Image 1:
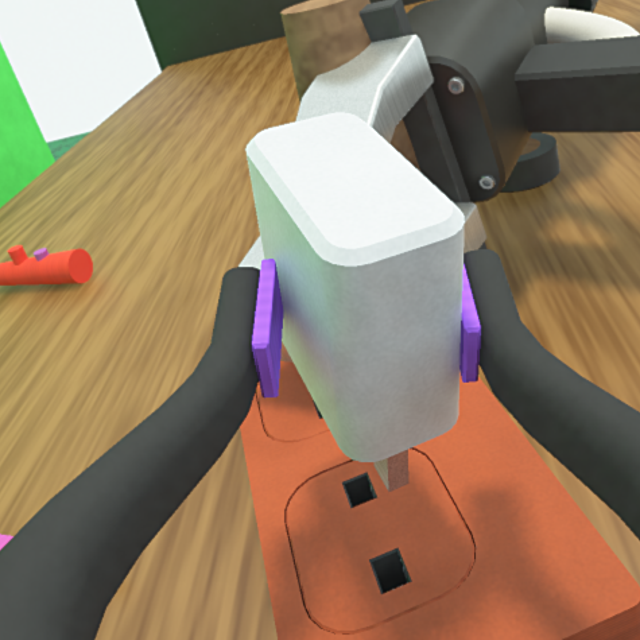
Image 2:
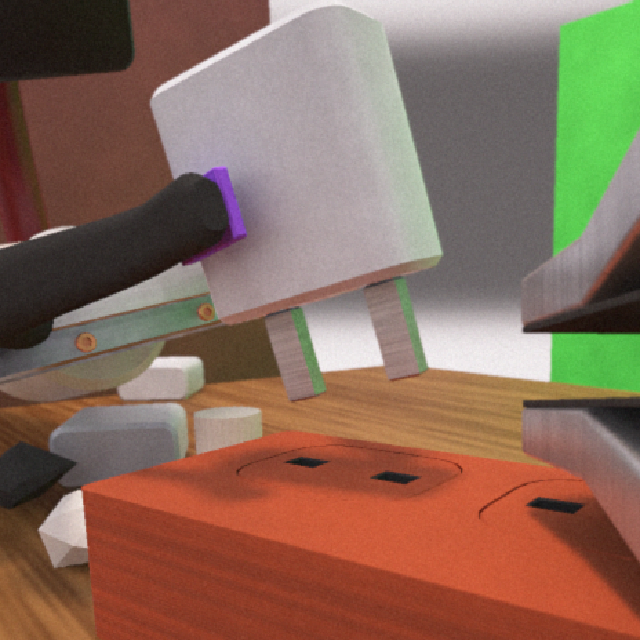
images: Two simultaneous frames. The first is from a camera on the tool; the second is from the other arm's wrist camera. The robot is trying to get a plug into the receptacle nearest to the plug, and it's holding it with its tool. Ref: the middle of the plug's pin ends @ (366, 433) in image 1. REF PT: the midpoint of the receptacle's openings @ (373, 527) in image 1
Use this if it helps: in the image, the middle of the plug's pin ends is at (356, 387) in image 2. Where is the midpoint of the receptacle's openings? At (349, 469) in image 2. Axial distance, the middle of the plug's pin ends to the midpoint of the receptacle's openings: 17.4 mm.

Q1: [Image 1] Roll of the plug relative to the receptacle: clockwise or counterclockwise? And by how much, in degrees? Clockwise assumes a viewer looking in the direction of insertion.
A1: 8 deg counterclockwise
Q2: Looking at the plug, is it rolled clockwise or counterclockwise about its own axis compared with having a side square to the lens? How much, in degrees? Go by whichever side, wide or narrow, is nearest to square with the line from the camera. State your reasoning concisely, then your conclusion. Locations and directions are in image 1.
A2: Across its tip, its midline runs from (356, 437) to (375, 429)
Square to the camera, that would run from (355, 434) to (376, 432)
So it's rolled about 21° counterclockwise
Answer: 21 deg counterclockwise
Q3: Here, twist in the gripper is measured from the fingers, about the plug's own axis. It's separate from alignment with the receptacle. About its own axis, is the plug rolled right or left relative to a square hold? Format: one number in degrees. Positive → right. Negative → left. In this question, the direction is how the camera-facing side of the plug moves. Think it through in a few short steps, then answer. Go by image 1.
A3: Across its tip, its midline runs from (356, 437) to (375, 429)
Square in the fingers, that would run from (355, 434) to (376, 432)
So it's rolled about 22° right
Answer: +22
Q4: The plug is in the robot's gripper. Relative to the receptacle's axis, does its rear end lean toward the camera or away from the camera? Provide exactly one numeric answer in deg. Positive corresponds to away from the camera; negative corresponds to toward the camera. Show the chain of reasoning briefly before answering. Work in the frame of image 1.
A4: If it were straight, the plug would be seen about 51° from end-on
It's seen about 39° from end-on
Its rear end leans 51 - 39 = 12° toward the camera, so its tip points away from the camera
Answer: -12
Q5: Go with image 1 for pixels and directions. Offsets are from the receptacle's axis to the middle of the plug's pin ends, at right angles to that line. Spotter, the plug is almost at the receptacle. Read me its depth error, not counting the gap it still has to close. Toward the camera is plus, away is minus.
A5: -6.0 mm
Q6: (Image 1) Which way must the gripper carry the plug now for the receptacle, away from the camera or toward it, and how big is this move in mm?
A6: Toward the camera, 6.0 mm.
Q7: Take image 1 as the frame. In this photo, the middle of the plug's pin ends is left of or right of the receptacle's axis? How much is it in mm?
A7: 4.2 mm right
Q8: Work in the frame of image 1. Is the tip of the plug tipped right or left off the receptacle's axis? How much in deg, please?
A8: 8 deg left
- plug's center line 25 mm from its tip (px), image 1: (358, 338)
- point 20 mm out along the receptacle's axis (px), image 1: (347, 450)
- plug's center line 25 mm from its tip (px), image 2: (318, 253)
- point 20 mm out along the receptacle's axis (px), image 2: (346, 369)
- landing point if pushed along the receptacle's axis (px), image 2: (358, 479)
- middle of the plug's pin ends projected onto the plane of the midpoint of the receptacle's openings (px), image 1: (386, 498)
